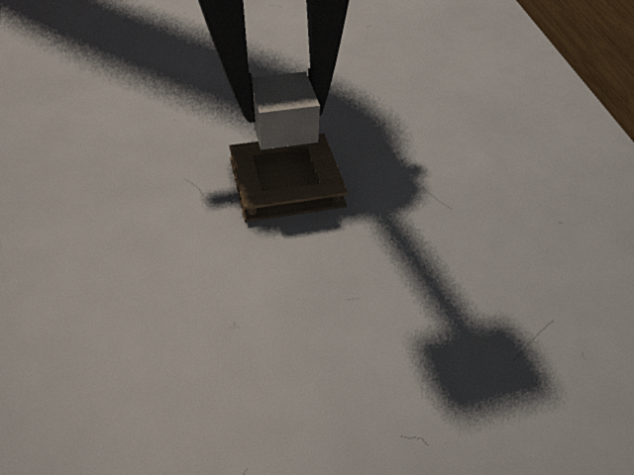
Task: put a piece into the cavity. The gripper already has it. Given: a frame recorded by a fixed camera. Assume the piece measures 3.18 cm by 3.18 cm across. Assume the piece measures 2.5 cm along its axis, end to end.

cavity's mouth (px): (285, 167)
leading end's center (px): (283, 128)
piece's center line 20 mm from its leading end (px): (283, 98)
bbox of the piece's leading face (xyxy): [250, 107, 318, 149]
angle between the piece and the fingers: 30.7 deg
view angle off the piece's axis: 51.7 deg
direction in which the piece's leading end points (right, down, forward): [-0.03, 0.67, 0.74]

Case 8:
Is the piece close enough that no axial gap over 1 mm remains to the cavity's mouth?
no
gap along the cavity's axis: 29.5 mm
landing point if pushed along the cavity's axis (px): (283, 167)
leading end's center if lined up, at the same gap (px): (285, 128)

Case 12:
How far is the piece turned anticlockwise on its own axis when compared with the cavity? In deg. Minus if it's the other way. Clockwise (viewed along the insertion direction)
0.0

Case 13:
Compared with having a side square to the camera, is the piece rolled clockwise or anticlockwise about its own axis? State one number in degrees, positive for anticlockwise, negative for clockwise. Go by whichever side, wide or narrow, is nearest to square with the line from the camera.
11.7
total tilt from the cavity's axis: 0.2 deg
